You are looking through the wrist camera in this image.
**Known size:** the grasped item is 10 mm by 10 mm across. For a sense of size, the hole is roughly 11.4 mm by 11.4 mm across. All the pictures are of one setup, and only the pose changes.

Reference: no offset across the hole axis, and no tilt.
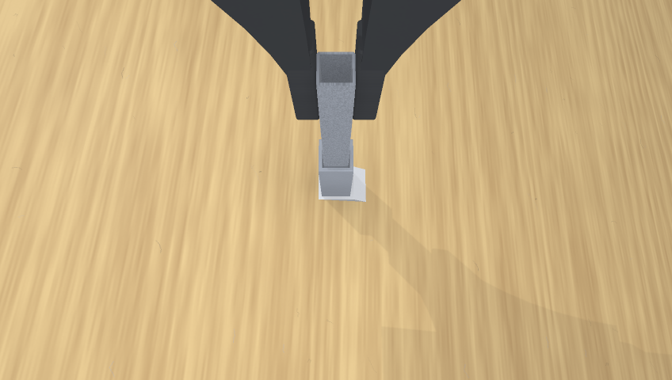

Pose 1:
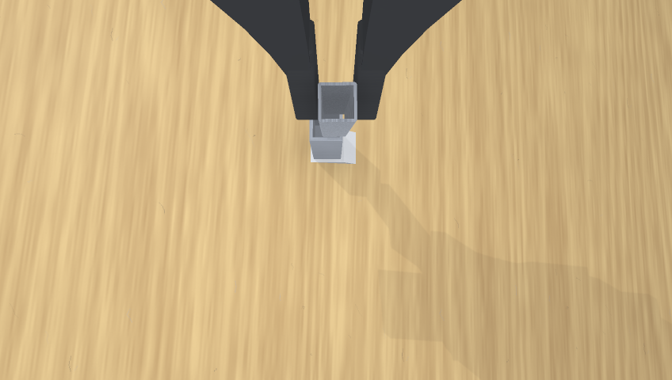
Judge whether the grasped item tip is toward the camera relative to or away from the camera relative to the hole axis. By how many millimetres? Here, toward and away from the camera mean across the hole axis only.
Toward, 1.6 mm
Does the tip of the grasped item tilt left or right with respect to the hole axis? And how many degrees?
Left, 0.4°
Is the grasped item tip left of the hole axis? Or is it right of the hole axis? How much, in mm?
Right, 3.3 mm
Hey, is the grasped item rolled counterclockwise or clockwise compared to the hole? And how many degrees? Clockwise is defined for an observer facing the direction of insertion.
Counterclockwise, 1.0°
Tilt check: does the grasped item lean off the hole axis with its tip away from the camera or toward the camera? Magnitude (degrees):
Away, 11.7°
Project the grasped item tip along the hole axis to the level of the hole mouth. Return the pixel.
(334, 128)
